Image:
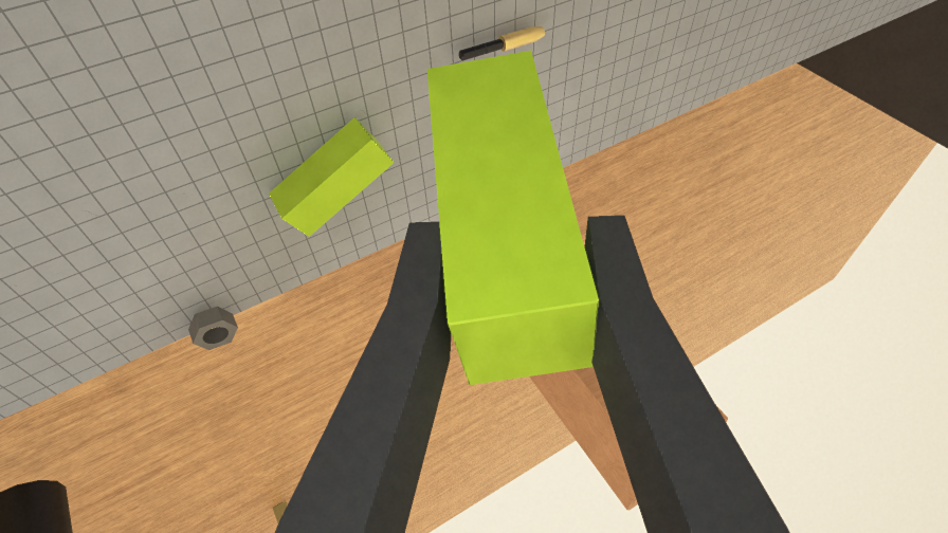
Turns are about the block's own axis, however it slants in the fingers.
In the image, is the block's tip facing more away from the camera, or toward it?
Away

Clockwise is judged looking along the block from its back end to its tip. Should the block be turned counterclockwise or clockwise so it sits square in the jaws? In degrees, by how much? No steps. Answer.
3.2 deg clockwise
